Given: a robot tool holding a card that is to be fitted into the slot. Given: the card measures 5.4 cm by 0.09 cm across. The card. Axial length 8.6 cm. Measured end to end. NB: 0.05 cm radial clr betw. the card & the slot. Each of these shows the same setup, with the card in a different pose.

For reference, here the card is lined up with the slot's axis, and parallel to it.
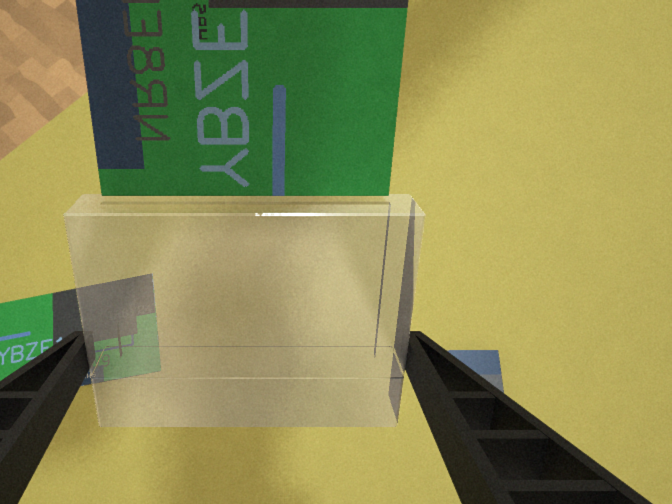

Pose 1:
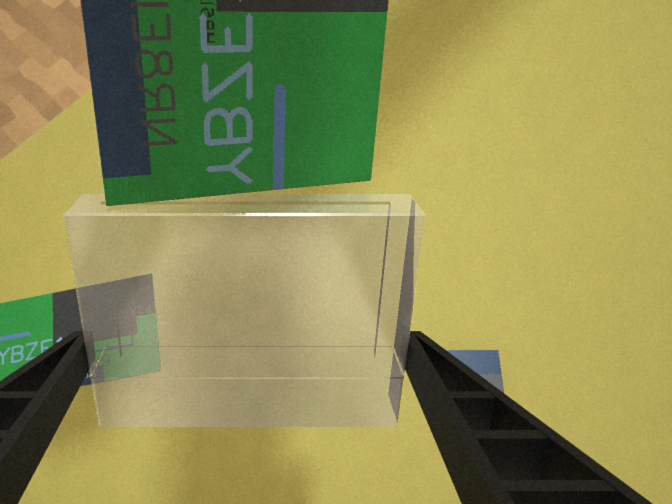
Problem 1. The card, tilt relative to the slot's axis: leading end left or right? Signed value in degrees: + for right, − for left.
-1
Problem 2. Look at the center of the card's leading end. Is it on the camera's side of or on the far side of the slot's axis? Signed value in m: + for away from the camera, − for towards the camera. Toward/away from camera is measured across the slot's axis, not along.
0.0043
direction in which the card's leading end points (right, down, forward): [-0.01, 0.88, 0.47]

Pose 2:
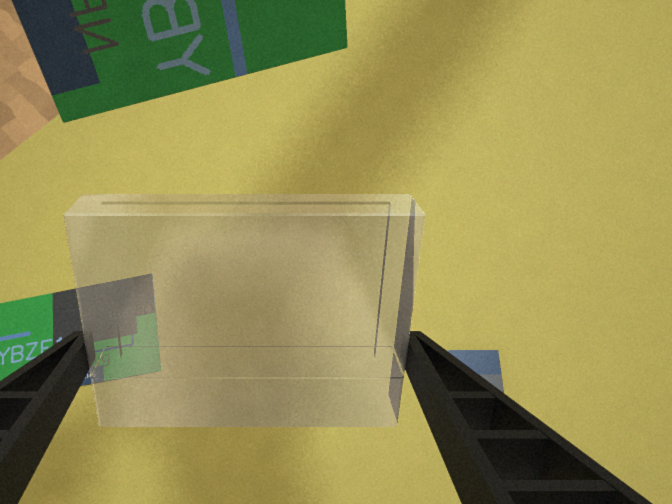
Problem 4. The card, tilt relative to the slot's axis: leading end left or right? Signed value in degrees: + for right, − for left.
10
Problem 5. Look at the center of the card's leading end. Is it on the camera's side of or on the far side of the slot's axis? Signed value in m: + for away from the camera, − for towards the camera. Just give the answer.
0.0066
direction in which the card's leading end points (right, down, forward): [0.15, 0.72, 0.68]

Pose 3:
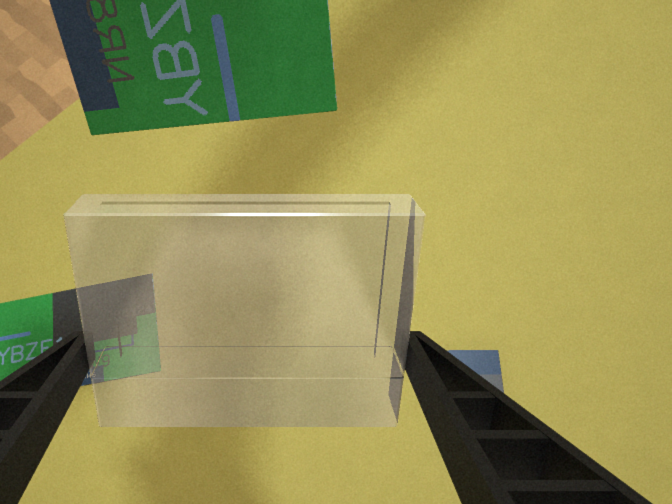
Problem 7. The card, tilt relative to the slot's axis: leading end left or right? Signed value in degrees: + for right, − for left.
9
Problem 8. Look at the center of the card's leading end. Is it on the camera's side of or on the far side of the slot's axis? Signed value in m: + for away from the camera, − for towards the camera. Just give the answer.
0.0174
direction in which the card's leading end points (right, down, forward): [0.15, 0.85, 0.51]

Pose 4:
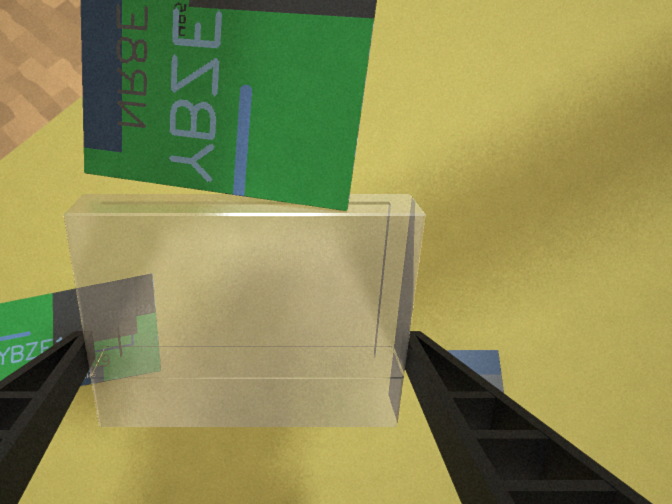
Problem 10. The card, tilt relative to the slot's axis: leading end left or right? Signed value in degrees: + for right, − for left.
-6
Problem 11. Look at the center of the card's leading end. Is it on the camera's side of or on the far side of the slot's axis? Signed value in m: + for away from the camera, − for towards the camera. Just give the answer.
0.0031
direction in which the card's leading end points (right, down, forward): [-0.09, 0.93, 0.35]

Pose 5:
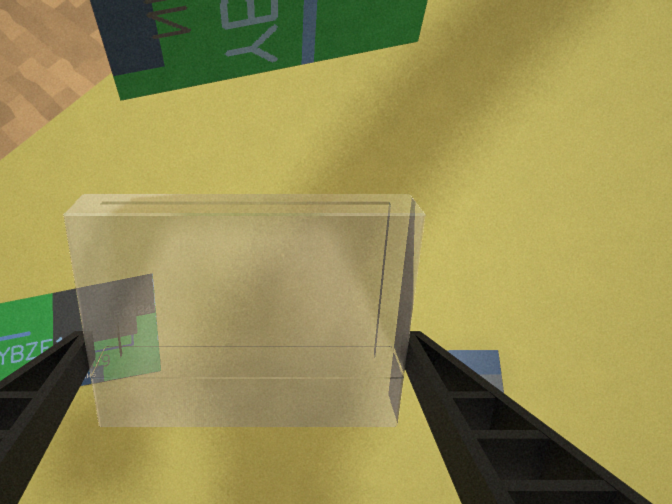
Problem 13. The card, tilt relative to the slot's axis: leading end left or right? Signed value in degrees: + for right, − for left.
2
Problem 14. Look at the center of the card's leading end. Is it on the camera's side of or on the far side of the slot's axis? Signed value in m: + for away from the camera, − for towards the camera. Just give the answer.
0.0028
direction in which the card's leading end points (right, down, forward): [0.02, 0.50, 0.87]

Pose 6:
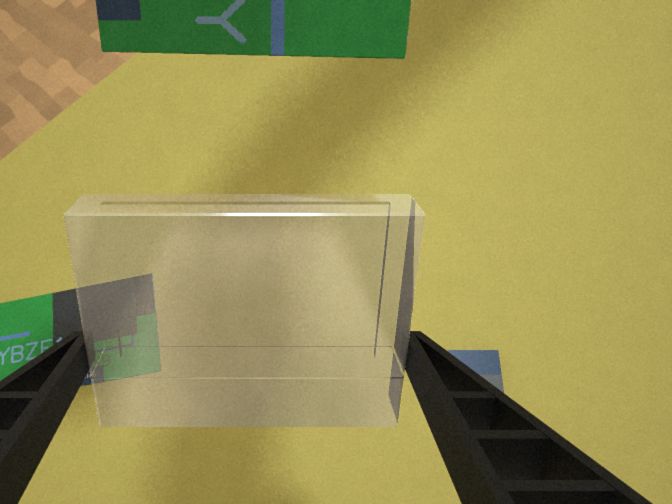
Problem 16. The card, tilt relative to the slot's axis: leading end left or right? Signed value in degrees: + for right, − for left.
0
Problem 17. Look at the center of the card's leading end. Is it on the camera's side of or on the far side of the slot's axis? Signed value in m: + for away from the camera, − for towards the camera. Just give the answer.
0.0003
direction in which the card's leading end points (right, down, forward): [0.00, 0.89, 0.45]

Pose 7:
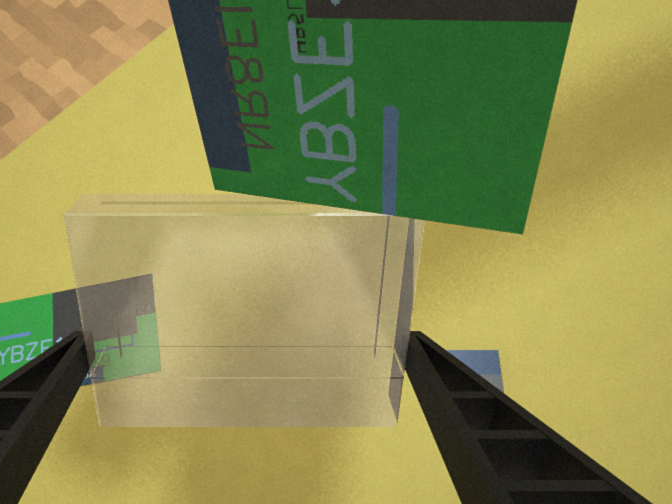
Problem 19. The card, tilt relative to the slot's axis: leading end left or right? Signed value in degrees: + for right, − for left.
7
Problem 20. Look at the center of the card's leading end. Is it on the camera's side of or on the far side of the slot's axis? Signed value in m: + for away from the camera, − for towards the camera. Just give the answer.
-0.0097
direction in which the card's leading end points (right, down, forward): [0.14, 0.69, 0.71]
